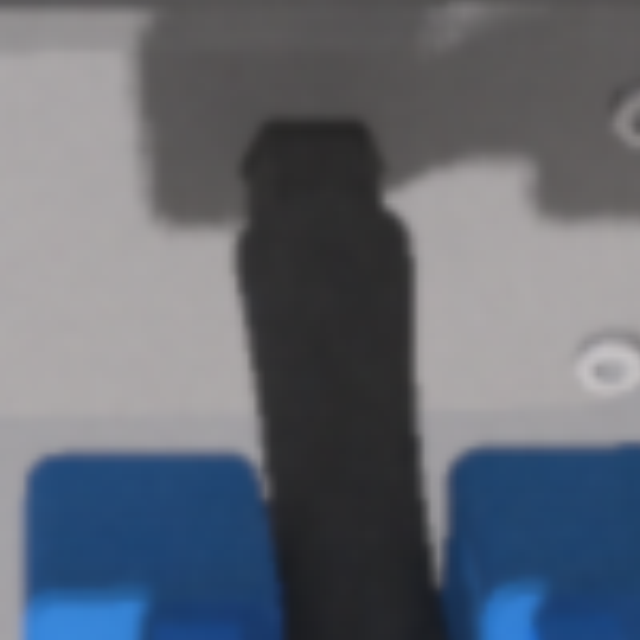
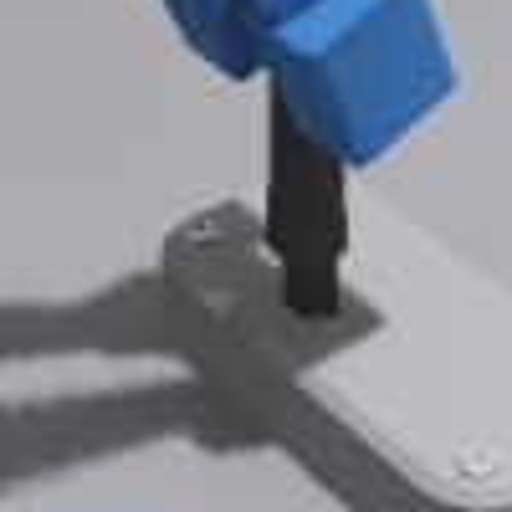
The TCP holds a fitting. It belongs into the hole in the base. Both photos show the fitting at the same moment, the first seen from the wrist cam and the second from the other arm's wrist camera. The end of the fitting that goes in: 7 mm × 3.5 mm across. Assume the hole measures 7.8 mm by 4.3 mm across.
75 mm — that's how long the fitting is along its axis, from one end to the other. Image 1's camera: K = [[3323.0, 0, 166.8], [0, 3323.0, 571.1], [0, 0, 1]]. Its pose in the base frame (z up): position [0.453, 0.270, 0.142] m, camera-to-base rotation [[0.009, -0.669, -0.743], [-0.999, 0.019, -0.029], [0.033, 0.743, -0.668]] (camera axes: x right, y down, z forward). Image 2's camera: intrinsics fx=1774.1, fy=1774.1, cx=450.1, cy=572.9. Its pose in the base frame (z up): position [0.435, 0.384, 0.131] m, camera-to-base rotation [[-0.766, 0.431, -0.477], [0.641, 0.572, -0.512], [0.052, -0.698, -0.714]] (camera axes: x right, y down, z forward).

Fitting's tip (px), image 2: (307, 295)
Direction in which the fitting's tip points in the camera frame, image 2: [-0.05, 0.70, 0.72]
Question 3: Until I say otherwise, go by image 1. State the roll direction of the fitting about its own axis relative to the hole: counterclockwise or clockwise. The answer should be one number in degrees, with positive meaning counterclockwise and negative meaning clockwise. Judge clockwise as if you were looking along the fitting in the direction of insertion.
0
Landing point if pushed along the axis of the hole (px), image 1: (313, 149)
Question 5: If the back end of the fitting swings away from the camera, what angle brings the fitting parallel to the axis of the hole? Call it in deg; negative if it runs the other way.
0
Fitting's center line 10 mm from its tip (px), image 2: (306, 218)
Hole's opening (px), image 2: (307, 302)
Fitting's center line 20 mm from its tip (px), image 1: (340, 439)
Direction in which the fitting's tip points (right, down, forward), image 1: [-0.03, -0.74, 0.67]
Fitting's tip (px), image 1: (314, 161)
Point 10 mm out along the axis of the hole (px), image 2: (307, 226)
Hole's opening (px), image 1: (312, 149)
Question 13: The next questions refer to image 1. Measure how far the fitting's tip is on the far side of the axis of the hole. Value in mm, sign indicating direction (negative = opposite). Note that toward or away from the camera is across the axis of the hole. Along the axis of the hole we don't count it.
0
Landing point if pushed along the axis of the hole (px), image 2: (307, 302)
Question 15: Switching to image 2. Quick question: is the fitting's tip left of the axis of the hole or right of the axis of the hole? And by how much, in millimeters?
0 mm
